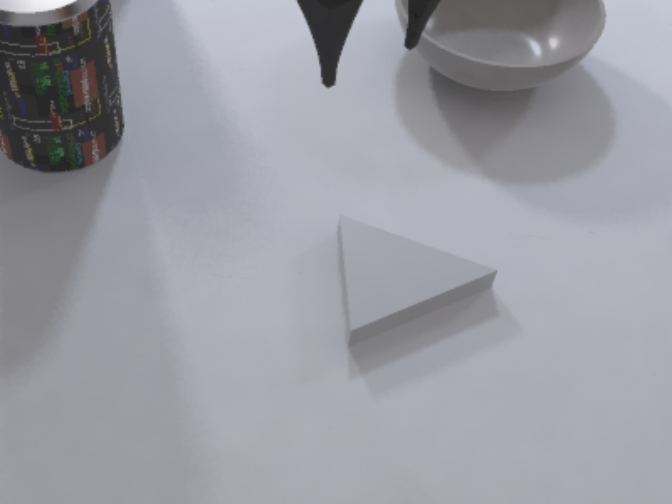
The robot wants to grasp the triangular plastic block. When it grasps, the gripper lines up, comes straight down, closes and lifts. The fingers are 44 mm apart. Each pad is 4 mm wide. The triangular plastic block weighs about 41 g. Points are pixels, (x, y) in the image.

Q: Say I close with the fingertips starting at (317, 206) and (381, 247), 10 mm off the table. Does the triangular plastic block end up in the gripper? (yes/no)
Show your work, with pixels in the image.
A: Way in: a finger hits the triangular plastic block at (385, 239).
Answer: no
